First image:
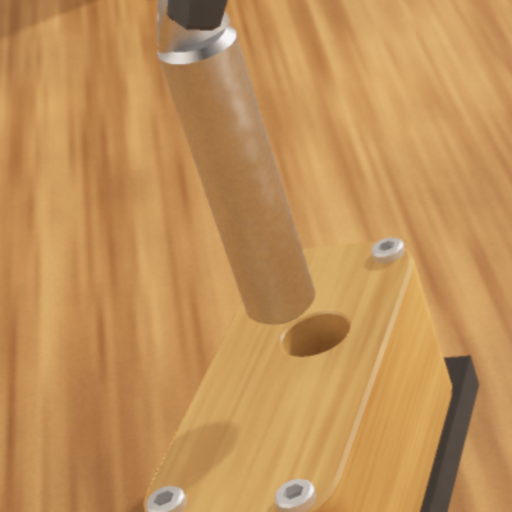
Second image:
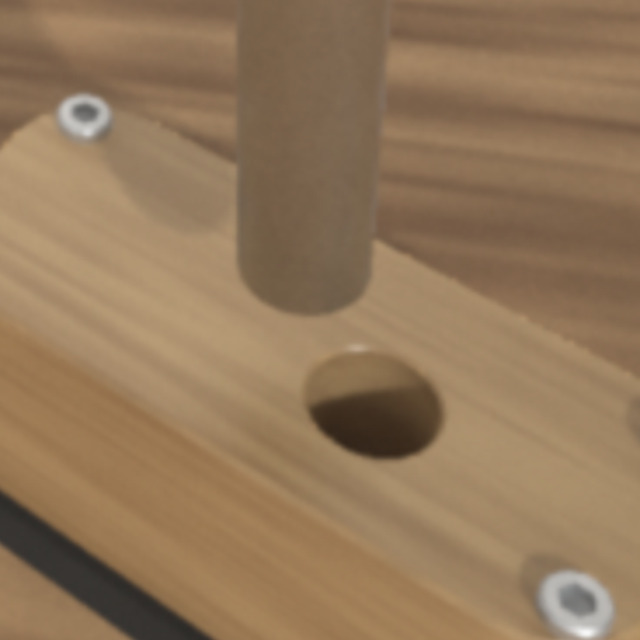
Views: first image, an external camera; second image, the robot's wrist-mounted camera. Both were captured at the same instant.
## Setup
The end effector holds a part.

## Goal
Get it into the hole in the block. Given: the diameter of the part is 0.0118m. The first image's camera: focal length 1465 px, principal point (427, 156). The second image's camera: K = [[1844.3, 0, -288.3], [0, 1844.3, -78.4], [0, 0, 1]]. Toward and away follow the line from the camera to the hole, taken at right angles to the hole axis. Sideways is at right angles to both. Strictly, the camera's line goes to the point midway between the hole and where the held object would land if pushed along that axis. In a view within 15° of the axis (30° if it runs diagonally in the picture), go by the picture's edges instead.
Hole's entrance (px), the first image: (315, 333)
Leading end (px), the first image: (282, 305)
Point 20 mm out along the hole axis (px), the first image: (281, 238)
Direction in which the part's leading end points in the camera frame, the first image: [0.20, 0.82, 0.54]
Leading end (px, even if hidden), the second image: (303, 272)
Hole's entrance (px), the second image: (373, 401)
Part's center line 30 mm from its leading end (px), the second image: (311, 38)
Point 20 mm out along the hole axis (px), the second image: (404, 262)
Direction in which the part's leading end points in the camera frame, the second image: [0.18, 0.76, 0.63]
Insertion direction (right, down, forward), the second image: [0.09, 0.77, 0.64]
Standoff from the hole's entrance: 12.3 mm
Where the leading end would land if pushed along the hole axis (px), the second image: (289, 355)
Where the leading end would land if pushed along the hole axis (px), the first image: (303, 364)
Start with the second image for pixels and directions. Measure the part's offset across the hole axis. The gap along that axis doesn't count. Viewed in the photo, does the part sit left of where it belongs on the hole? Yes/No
Yes
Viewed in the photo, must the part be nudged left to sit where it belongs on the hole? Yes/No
No
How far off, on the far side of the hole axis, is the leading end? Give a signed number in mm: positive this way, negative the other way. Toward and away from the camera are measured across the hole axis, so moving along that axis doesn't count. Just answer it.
+2.8
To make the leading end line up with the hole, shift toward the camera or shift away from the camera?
Toward
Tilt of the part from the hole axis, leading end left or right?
Right
